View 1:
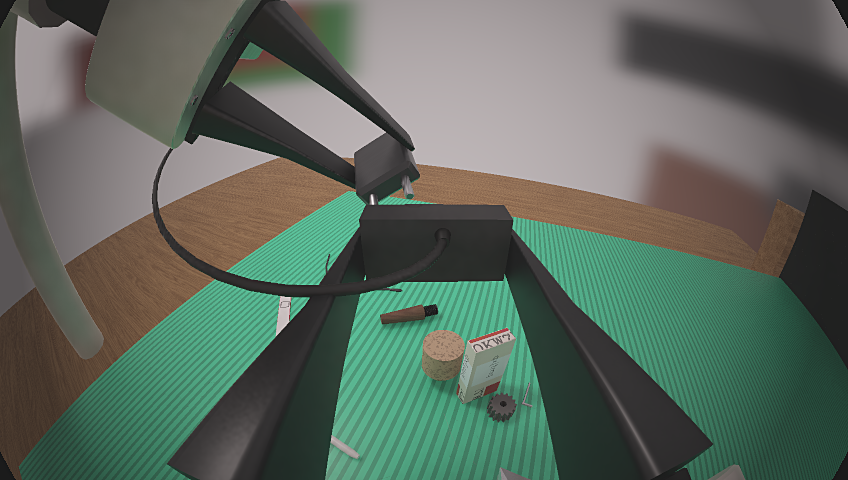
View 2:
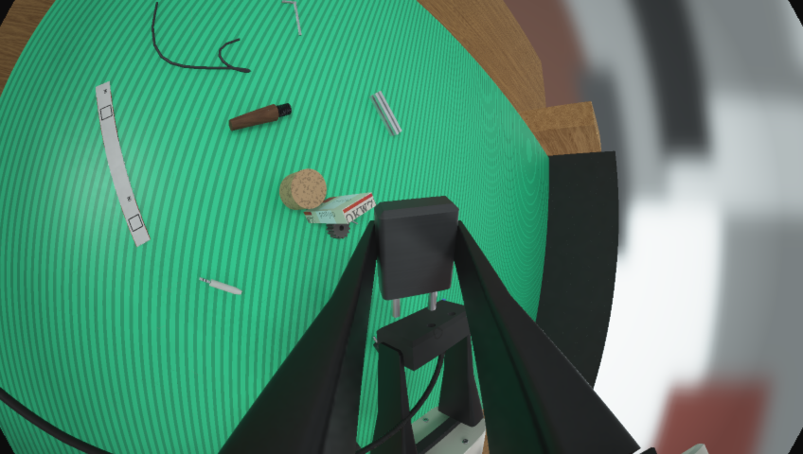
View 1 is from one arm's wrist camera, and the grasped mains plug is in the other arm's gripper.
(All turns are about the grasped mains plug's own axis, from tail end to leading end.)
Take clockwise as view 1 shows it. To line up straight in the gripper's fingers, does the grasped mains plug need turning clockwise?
No
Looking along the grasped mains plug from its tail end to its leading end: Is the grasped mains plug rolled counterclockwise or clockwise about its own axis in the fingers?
Counterclockwise
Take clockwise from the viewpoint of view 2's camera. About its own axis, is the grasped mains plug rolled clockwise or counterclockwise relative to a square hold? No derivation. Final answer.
Counterclockwise
